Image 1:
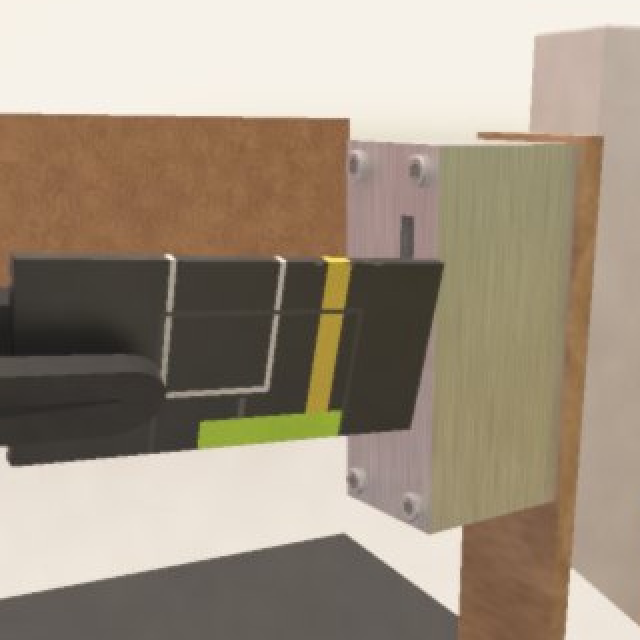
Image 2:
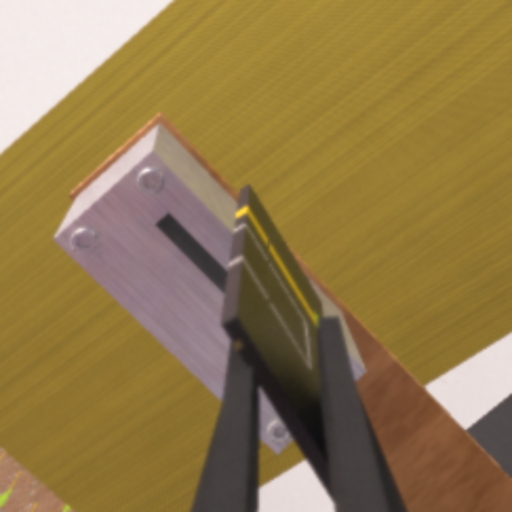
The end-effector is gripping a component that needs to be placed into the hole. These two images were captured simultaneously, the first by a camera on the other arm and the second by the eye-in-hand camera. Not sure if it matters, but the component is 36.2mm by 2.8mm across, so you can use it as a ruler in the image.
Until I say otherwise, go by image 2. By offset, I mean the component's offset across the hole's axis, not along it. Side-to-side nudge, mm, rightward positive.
-18.5 mm
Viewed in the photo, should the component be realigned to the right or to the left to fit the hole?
Left
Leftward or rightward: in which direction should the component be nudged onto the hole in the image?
Leftward
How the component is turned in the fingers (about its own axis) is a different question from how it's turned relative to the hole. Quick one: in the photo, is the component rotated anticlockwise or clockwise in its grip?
It's rotated anticlockwise in its grip.
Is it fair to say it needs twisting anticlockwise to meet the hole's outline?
Yes
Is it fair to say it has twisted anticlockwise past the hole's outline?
No
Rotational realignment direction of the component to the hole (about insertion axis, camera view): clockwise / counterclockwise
counterclockwise
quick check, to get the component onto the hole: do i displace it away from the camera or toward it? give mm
away from the camera, 5.8 mm
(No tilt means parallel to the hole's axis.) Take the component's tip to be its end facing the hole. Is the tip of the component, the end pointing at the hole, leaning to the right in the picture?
Yes
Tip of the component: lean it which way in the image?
Left
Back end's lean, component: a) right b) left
b
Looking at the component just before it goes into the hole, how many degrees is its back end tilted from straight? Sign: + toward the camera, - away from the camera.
+1.8°
